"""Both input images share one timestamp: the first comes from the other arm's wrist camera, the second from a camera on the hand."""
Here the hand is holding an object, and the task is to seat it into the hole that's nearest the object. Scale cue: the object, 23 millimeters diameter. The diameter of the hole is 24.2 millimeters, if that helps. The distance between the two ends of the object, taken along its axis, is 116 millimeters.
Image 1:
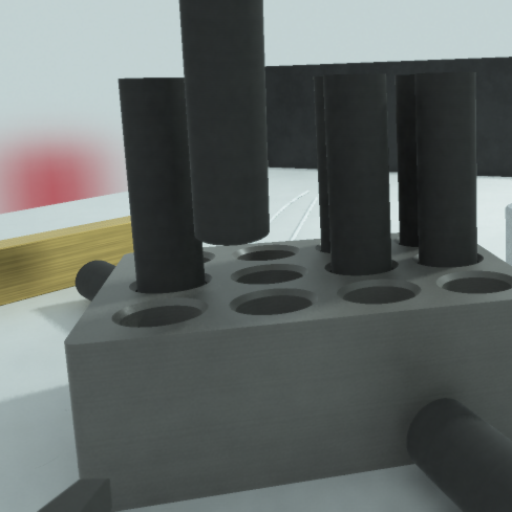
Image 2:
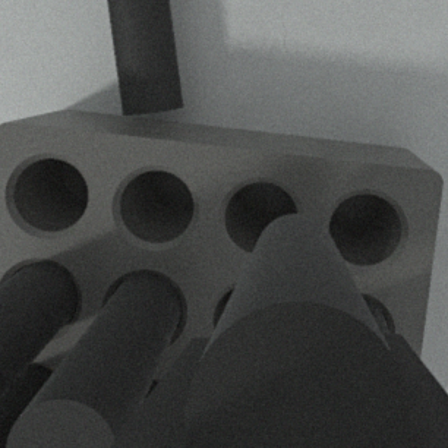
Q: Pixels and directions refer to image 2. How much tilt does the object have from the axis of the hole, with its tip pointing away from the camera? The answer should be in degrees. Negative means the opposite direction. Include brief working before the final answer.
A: If it were straight, the object would be seen about 18° from end-on
It's seen about 8° from end-on
Its back end leans 18 - 8 = 10° toward the camera, so its tip points away from the camera
So: 10
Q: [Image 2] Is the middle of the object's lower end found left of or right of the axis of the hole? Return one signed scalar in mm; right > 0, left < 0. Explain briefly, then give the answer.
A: Tip at (295, 254), hole at (261, 220)
Gap along the axis ≈ 23.1 mm
Pushed straight in, it lands at (295, 231)
Its miss has a component of 35.0 px right
Scale that way ≈ 3.07 px/mm
Offset = 35.0 / 3.07 = 11.4 mm
So: 11.4
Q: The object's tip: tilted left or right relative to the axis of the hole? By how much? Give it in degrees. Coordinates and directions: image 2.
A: 1 degree right
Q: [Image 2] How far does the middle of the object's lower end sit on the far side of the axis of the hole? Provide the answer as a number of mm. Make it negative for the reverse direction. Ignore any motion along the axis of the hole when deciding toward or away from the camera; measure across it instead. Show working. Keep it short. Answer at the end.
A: Image 2: tip at (295, 254), hole at (261, 220)
Image 1: tip at (232, 231), hole at (274, 300)
Let g be the gap along the axis, d the offset away from image 2's camera, and s the offset to the right in image 2
s ≈ 11.4 mm
In image 2 it looks 7.7 mm out along the axis: 0.26 g + 0.96 d - 0.1 s = 7.7
In image 1 it looks 22.8 mm out along the axis: 0.96 g + 0.29 d - 0.02 s = 22.8
Solving: g = 23.1 mm, d = 3.0 mm
So: 3.0
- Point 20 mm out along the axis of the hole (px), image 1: (270, 240)
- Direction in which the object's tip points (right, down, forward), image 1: [-0.04, 0.95, 0.32]
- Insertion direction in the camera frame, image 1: [0.02, 0.99, 0.16]
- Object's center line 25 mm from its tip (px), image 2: (295, 268)
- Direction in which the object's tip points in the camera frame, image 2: [-0.02, 0.12, 0.99]
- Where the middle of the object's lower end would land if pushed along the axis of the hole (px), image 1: (237, 301)
